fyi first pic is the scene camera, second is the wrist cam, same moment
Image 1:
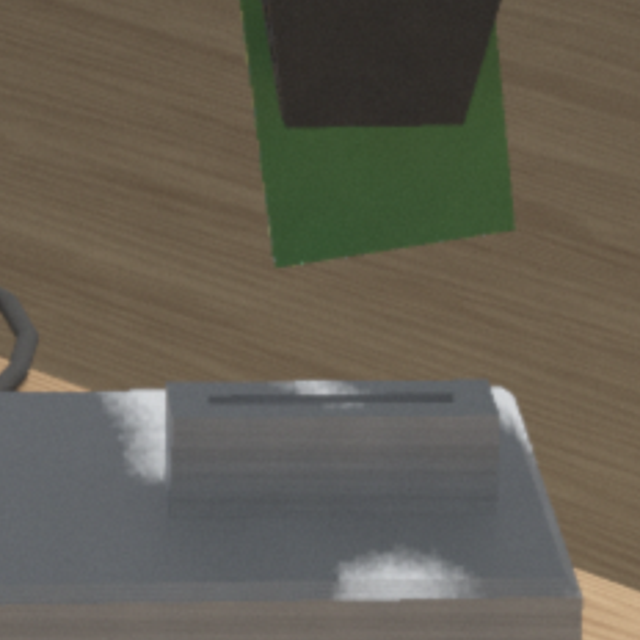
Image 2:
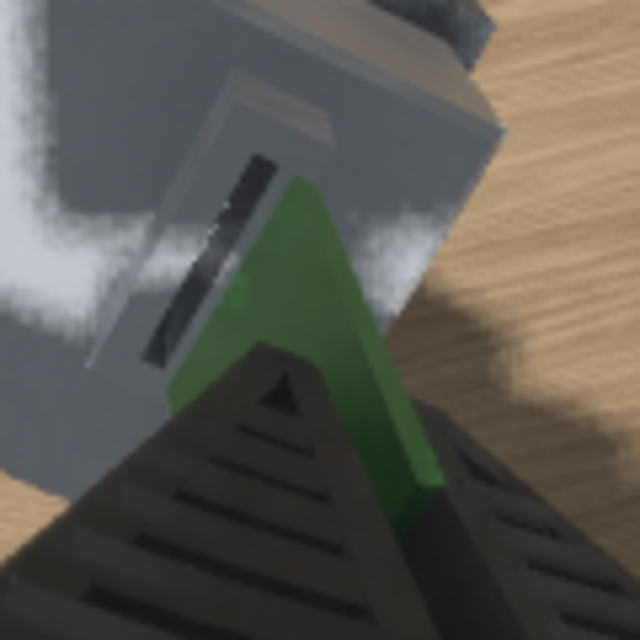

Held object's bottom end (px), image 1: [394, 244]
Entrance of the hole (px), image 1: [332, 398]
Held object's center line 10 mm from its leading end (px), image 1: [384, 160]
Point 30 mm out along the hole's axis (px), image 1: [338, 109]
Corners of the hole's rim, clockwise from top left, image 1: [207, 395], [453, 393], [456, 402], [209, 404]
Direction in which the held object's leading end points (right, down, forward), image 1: [0.07, 0.78, 0.63]
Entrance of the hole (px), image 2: [207, 266]
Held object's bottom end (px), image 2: [236, 290]
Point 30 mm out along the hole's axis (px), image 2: [205, 435]
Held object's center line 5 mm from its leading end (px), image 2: [249, 331]
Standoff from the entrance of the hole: 16.0 mm
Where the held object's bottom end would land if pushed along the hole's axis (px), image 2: [233, 215]
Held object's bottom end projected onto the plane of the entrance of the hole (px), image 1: [390, 397]
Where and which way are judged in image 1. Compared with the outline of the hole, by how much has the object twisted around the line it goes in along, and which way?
Anticlockwise, 2°.
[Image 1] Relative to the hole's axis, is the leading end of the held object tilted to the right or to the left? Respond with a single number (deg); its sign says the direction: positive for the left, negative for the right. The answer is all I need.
-7
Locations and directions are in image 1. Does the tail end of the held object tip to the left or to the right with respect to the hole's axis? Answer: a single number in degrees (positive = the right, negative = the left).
-7
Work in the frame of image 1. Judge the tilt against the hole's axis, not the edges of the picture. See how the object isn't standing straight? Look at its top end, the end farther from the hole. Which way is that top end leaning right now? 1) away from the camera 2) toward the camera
2
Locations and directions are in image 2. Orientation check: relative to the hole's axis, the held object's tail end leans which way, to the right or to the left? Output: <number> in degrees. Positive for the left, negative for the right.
-10
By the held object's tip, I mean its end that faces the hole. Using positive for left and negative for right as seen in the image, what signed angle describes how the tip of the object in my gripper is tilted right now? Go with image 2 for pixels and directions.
10°
